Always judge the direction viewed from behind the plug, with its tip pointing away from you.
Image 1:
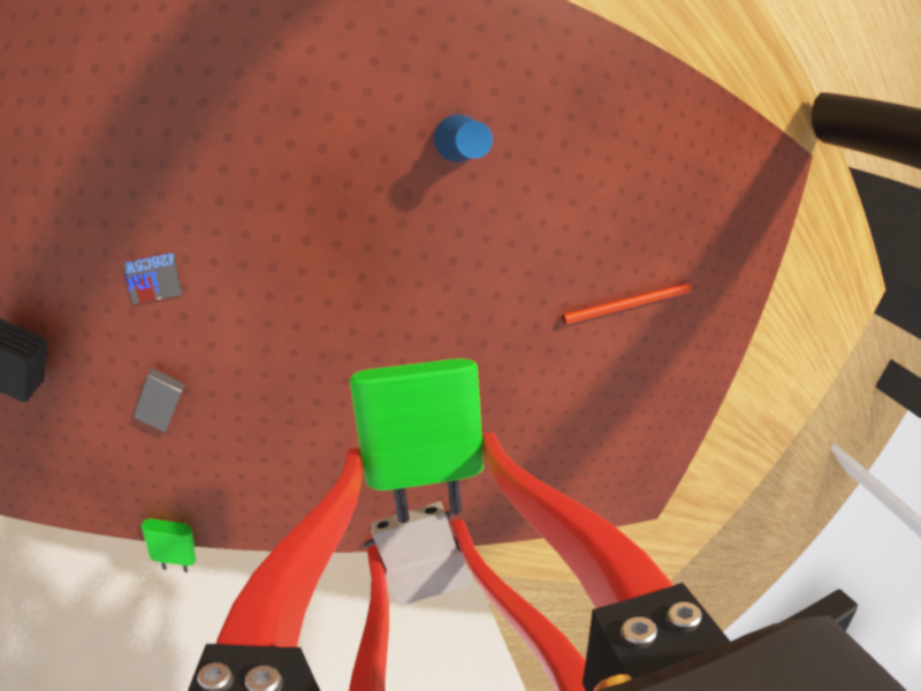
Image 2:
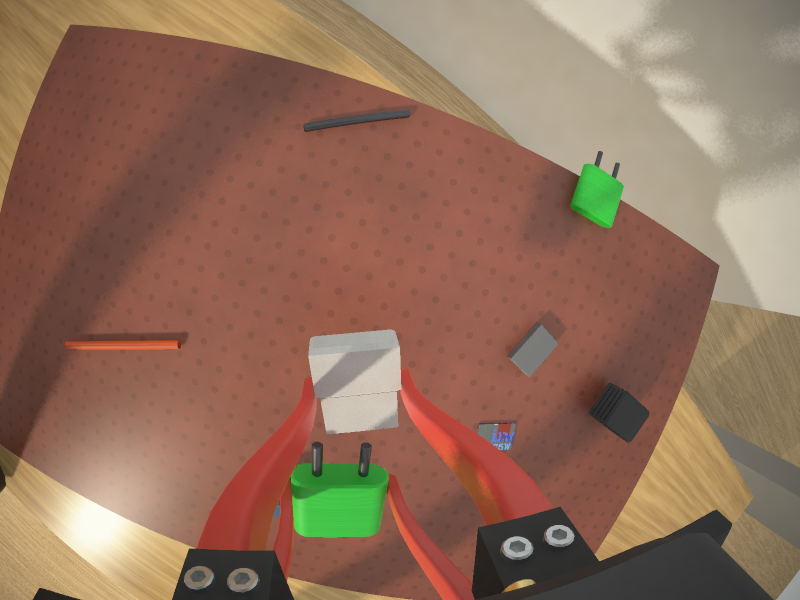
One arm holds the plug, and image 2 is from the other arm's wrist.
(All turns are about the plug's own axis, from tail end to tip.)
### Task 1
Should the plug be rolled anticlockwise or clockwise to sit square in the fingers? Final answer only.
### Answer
clockwise
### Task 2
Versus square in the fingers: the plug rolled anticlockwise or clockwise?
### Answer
anticlockwise
